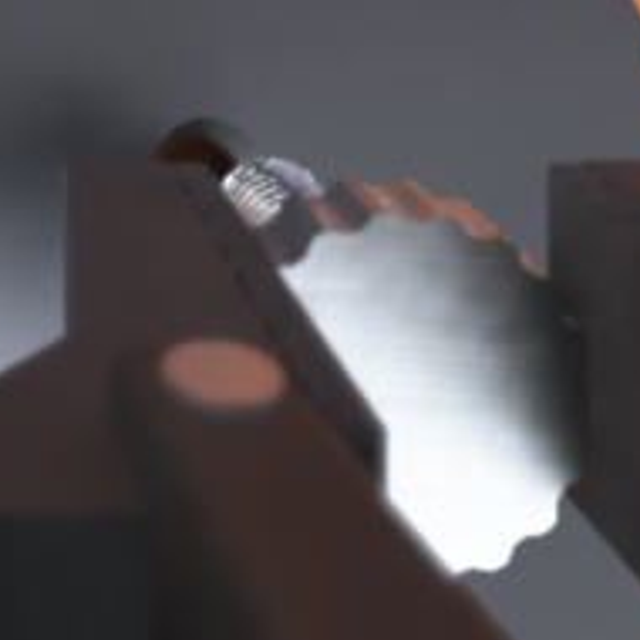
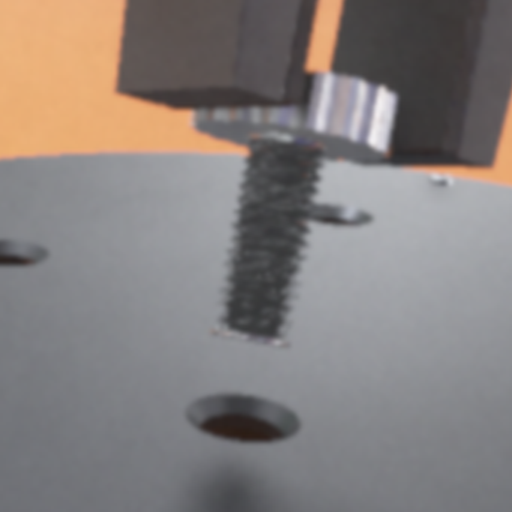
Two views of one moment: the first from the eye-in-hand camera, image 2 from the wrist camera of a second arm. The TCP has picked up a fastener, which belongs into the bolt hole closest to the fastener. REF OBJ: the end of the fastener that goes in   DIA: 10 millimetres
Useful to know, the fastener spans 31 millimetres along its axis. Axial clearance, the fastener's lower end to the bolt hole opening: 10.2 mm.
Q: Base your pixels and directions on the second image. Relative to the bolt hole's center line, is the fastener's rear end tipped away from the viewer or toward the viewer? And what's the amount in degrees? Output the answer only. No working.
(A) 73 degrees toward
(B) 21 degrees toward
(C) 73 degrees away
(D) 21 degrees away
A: D

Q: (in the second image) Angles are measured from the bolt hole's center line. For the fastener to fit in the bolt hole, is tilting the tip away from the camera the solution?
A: Yes

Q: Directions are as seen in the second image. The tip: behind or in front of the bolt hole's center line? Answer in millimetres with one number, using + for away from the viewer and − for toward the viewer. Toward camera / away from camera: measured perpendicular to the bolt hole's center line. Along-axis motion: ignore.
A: +0.1

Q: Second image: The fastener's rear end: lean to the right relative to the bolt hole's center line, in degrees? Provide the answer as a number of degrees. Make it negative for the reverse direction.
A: +4

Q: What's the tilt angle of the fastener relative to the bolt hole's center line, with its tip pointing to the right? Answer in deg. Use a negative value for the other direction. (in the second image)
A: -4

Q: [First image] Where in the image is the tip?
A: [268, 208]

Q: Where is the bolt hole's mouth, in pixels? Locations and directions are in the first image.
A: [209, 192]

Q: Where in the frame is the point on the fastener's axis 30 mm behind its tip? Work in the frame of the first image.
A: [403, 392]

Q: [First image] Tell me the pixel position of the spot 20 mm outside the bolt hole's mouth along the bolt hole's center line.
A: [334, 224]

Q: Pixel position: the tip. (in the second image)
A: [249, 341]

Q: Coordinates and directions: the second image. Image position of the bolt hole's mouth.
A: [242, 417]

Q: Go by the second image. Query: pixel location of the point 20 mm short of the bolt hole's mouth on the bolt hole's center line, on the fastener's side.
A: [259, 264]

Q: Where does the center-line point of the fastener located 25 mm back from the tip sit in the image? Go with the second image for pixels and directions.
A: [288, 136]

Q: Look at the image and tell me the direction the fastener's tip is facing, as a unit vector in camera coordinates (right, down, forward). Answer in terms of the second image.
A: [-0.18, 0.98, 0.03]

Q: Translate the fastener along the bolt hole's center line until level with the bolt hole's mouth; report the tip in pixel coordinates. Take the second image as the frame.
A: [241, 417]

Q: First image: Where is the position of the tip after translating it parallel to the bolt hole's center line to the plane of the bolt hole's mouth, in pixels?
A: [210, 194]
